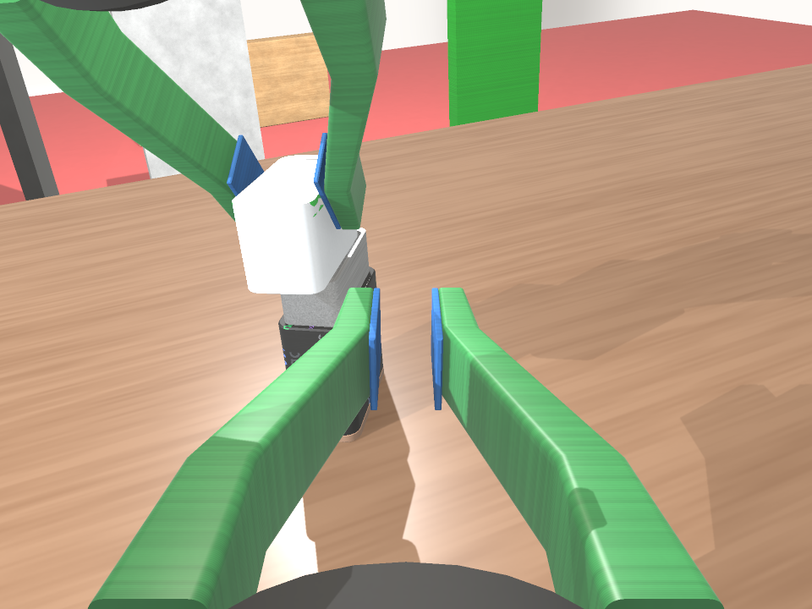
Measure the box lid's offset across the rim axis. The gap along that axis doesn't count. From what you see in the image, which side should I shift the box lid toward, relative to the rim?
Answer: The right

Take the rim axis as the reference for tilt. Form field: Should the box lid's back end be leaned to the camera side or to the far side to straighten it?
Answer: The back end should be leaned 2° to the camera side.

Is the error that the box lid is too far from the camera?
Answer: No

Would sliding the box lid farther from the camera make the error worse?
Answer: No

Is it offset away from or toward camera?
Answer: Toward
